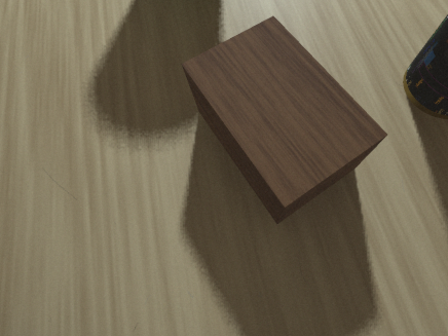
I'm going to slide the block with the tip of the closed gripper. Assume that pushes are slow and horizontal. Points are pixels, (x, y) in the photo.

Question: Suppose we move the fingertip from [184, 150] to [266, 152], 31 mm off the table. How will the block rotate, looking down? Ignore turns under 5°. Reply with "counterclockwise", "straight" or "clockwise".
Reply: counterclockwise

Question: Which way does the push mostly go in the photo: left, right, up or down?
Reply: right
